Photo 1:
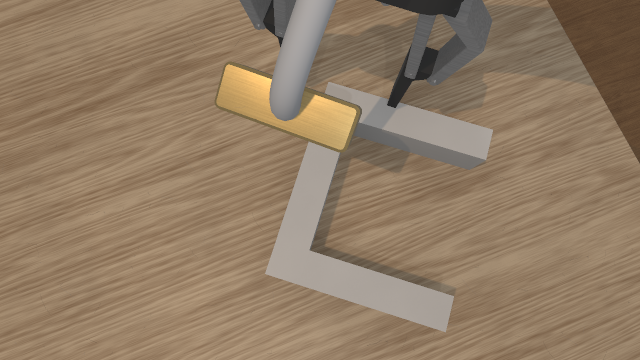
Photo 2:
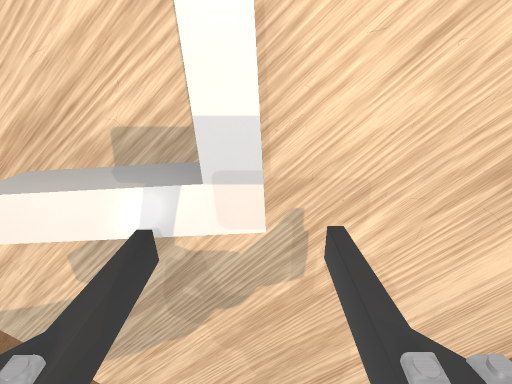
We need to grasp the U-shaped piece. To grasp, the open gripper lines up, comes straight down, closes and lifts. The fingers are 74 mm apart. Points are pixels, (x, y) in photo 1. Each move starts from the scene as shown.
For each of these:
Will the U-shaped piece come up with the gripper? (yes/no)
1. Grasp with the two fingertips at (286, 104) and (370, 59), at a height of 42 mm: no
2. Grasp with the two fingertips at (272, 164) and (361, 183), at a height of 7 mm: yes
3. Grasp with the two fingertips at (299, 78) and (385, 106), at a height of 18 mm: no
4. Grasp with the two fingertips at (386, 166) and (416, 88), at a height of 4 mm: yes
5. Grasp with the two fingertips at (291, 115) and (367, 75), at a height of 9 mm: no
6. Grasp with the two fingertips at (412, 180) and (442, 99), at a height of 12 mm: yes
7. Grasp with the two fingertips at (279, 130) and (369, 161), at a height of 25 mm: yes
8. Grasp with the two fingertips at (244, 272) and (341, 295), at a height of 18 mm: no
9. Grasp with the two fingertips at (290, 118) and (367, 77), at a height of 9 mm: no
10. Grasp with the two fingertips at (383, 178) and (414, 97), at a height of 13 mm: yes
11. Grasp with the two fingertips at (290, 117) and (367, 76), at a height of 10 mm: no
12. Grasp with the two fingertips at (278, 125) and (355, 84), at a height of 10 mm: no
